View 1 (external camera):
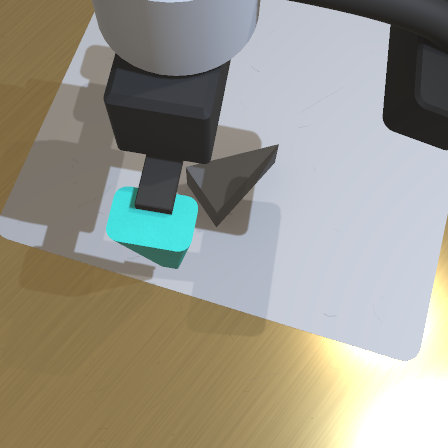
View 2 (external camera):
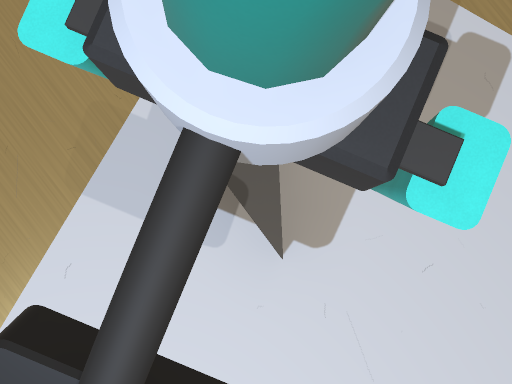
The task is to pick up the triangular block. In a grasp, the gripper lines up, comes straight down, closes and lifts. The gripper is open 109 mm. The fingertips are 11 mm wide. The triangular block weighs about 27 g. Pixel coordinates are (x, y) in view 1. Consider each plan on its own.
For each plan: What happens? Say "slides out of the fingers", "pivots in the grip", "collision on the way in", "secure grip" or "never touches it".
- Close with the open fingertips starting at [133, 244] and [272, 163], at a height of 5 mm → collision on the way in
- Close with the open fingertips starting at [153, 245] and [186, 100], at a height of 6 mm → never touches it
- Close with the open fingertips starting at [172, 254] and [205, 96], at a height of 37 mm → never touches it
